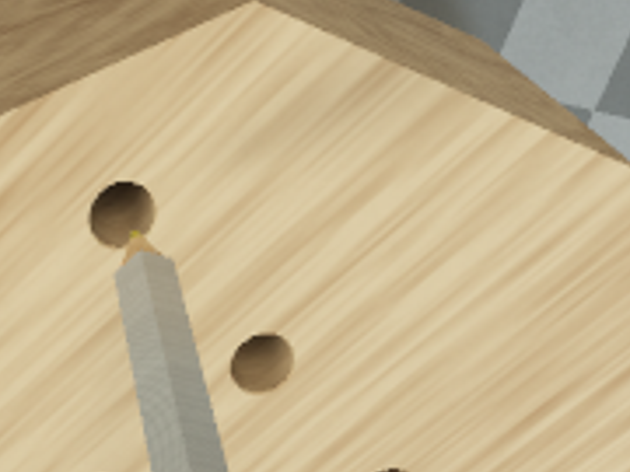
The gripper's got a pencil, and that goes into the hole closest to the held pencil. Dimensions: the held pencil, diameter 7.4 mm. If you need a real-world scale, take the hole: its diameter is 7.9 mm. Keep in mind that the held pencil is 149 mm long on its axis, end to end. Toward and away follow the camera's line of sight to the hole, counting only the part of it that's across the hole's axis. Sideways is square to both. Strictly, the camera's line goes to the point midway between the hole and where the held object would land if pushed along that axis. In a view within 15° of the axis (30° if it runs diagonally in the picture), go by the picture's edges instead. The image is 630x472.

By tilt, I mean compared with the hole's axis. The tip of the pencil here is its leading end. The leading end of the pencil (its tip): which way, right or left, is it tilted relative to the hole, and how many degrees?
Right, 3.8°
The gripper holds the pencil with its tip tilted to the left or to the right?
The tip is tilted to the right.
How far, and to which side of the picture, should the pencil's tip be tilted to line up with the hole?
3.8° to the left
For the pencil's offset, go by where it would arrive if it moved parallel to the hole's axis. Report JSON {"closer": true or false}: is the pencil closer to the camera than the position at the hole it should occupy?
{"closer": true}
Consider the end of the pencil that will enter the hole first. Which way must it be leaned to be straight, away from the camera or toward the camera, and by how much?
Away from the camera, 1.9°
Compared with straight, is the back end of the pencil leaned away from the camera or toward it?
Away from the camera
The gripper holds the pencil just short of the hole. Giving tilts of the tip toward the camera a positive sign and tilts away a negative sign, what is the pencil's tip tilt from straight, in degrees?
+1.9°
